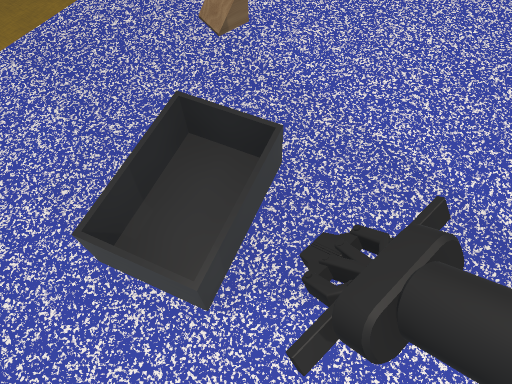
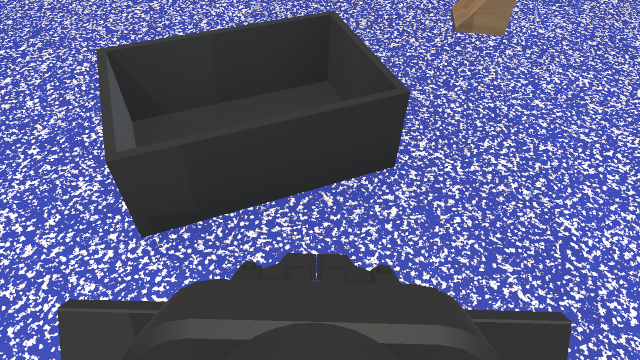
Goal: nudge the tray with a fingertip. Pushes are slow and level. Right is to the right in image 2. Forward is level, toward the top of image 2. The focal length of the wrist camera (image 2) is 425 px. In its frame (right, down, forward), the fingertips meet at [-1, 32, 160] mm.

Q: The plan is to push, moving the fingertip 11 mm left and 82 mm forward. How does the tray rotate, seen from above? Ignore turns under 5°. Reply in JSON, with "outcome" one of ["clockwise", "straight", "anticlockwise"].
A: {"outcome": "anticlockwise"}

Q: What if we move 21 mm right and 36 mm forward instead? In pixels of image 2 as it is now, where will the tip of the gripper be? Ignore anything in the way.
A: [365, 196]

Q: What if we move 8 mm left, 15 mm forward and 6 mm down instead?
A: [297, 243]

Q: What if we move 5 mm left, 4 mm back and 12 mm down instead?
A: [303, 291]

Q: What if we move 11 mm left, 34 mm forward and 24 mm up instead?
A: [288, 157]

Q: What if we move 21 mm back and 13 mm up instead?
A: [317, 301]

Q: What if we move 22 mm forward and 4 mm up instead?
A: [316, 214]

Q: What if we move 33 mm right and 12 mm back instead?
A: [407, 296]
